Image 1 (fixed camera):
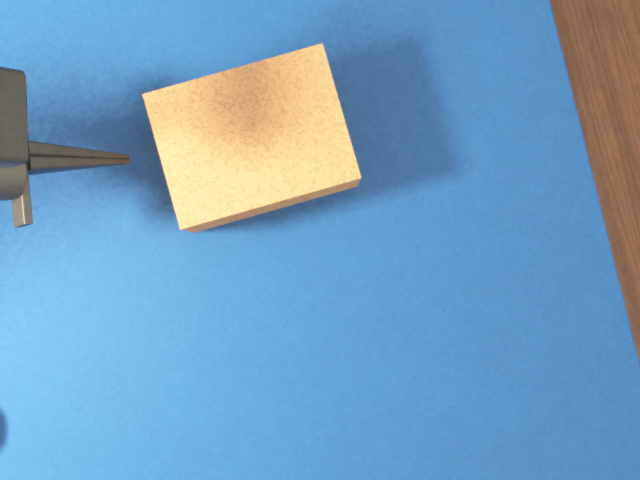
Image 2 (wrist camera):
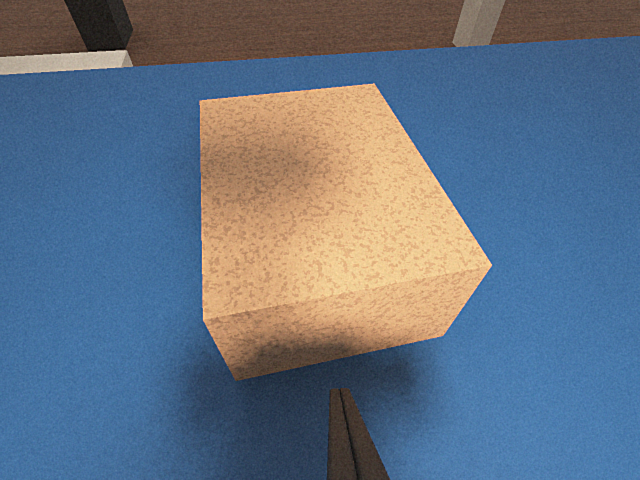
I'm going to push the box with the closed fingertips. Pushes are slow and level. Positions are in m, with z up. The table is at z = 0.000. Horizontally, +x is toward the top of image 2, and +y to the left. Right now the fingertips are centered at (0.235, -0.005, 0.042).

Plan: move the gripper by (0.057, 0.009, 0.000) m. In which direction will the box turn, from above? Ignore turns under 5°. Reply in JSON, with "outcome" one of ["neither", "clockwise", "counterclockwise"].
{"outcome": "neither"}

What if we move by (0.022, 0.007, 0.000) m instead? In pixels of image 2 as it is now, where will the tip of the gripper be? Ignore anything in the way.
(319, 330)

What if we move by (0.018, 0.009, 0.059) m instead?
(314, 237)

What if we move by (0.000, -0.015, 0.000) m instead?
(384, 393)

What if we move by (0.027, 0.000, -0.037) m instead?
(332, 354)
